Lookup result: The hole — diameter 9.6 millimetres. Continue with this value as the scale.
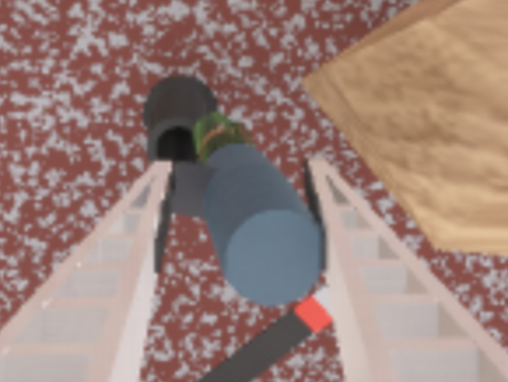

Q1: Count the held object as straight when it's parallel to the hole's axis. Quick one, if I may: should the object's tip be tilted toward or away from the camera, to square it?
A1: Toward
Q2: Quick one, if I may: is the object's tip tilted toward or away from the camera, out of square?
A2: Away
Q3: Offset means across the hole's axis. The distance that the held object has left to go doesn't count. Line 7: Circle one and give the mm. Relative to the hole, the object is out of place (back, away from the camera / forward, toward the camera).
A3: Forward, toward the camera, 3.6 mm
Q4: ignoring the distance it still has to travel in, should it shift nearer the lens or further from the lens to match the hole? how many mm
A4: further from the lens, 3.6 mm
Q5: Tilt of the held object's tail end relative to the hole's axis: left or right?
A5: right
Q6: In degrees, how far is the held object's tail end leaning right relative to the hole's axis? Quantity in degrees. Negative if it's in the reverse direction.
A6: 6
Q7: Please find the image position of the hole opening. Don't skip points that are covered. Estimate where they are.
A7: (178, 148)
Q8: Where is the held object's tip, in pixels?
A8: (214, 133)
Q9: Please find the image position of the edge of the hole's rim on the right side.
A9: (200, 148)
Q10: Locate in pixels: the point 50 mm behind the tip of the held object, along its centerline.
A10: (255, 216)
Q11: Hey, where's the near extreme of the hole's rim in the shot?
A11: (178, 126)
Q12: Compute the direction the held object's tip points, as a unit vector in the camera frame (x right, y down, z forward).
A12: [-0.17, -0.12, 0.98]
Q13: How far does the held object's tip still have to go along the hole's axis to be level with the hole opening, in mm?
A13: 0.8 mm
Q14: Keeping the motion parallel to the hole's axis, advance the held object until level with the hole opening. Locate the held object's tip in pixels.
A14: (214, 132)
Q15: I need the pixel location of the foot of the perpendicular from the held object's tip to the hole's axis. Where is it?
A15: (178, 149)
